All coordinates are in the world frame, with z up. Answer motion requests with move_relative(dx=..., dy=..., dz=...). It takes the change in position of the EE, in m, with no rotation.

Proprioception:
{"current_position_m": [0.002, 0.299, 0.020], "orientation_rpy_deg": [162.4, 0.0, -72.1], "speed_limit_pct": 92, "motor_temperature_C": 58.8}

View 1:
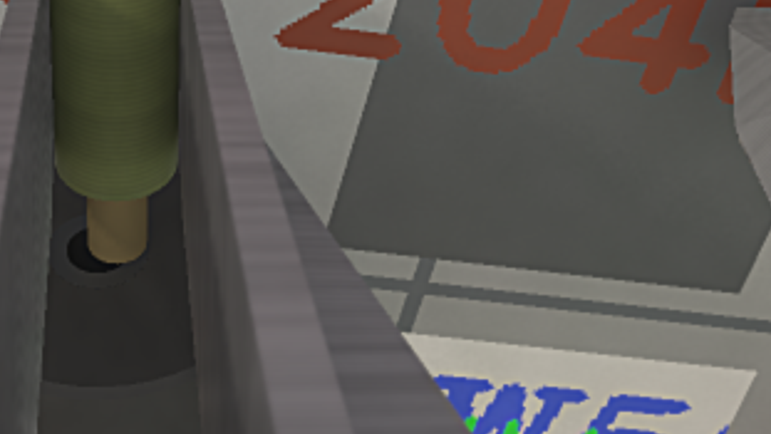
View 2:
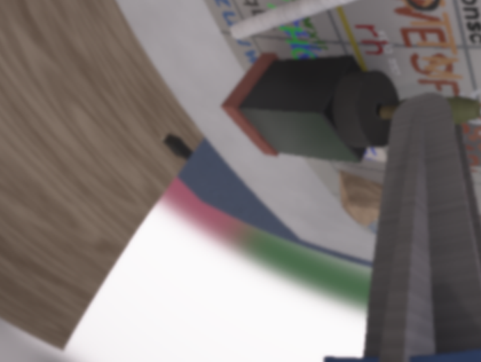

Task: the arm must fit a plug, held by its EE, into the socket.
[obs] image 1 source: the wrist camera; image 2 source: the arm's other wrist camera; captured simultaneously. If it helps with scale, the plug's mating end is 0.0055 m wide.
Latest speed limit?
92%
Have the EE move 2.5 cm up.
move_relative(dx=0.000, dy=0.000, dz=0.025)
